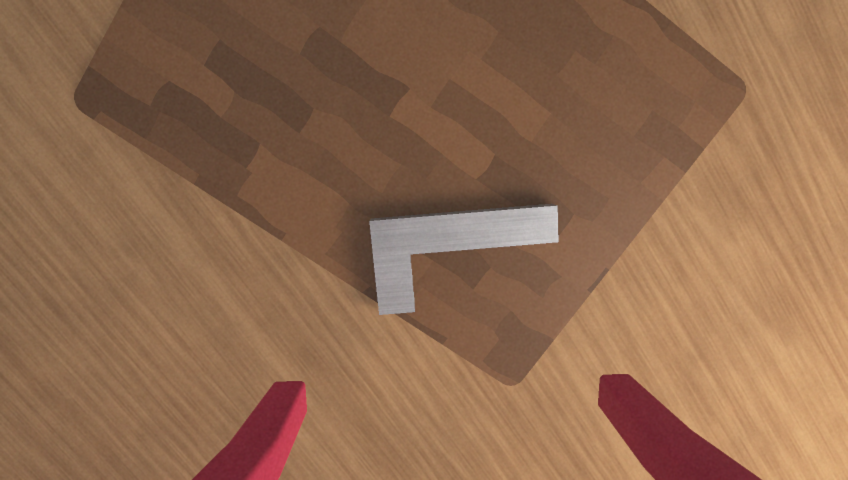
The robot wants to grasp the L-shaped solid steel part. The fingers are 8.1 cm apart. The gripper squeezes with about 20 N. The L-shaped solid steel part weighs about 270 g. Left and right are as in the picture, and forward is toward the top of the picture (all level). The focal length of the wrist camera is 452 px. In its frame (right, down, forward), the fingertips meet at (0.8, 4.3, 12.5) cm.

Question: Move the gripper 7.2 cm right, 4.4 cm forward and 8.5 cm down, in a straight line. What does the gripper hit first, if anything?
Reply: Nothing

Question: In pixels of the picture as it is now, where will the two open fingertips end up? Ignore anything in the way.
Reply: (509, 201) and (689, 199)
